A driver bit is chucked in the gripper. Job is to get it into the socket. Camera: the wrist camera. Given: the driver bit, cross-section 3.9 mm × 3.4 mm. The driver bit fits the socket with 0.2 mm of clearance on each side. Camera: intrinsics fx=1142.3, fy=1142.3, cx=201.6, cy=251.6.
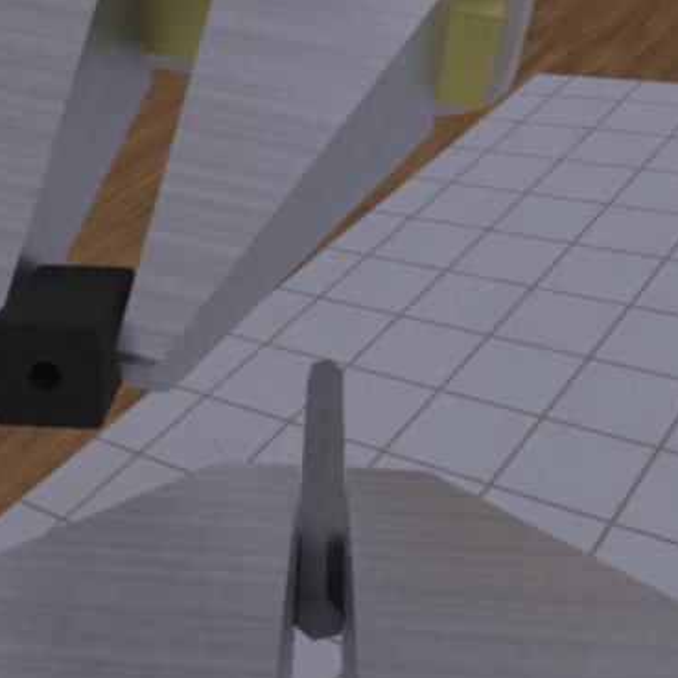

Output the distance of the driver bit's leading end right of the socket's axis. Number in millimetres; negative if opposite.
30
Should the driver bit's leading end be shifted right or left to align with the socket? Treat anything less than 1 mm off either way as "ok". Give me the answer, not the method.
left
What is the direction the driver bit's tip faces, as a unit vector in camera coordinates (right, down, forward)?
[0.11, -0.28, 0.95]
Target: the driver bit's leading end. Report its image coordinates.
(325, 374)
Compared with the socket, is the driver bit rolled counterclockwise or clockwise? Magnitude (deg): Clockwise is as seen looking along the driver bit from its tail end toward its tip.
counterclockwise, 18°
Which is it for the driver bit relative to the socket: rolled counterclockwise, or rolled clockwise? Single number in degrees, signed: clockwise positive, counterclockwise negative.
-18
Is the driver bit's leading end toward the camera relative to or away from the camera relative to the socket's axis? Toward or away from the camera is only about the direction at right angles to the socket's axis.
toward
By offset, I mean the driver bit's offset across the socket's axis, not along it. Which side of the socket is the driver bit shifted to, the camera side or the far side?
The camera side, 16 mm.
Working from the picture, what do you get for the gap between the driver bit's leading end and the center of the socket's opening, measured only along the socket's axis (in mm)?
11 mm
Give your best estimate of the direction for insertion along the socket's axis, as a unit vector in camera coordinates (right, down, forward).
[0.11, -0.28, 0.95]
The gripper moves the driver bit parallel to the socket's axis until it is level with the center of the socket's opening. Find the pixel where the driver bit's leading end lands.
(326, 338)
